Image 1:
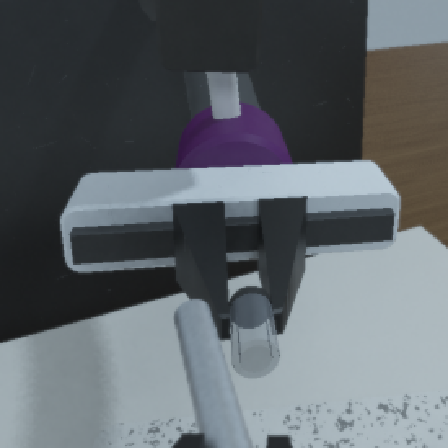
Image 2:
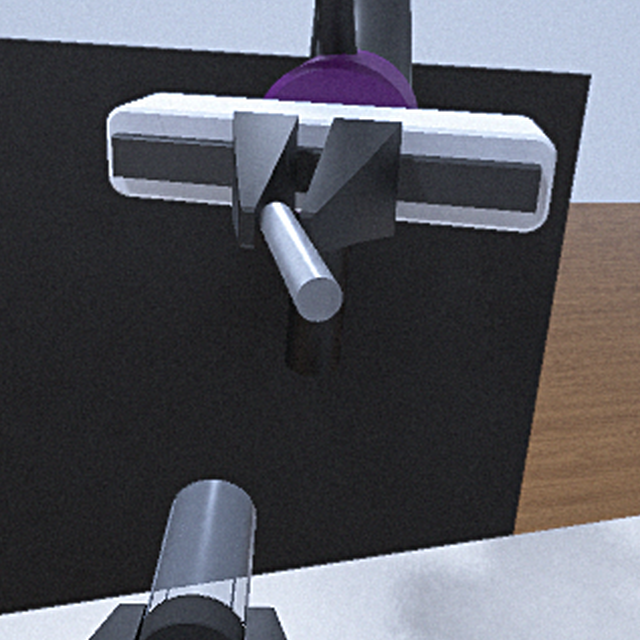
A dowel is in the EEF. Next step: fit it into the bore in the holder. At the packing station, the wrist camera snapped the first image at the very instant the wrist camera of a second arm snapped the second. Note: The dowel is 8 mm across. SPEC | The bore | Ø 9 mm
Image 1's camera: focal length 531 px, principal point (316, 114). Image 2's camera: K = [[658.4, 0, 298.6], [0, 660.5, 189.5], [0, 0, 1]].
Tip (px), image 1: (191, 314)
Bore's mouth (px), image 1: (256, 359)
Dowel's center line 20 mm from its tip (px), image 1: (209, 381)
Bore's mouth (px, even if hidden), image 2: (213, 515)
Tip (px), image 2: (319, 299)
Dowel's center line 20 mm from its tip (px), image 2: (296, 256)
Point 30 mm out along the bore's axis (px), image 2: (231, 402)
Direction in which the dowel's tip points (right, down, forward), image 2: [0.20, 0.26, -0.95]
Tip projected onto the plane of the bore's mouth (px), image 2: (323, 349)
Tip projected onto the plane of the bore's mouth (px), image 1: (193, 271)
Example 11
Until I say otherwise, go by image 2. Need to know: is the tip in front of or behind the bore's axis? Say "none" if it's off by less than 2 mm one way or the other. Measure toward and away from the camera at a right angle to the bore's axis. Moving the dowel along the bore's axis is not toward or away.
In front
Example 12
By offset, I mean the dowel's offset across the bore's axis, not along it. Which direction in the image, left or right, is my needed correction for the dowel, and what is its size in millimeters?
Left, 14.5 mm
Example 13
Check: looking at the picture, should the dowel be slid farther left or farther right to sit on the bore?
Farther left
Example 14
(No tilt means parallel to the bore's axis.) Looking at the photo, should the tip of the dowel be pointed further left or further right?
It should be pointed further left.
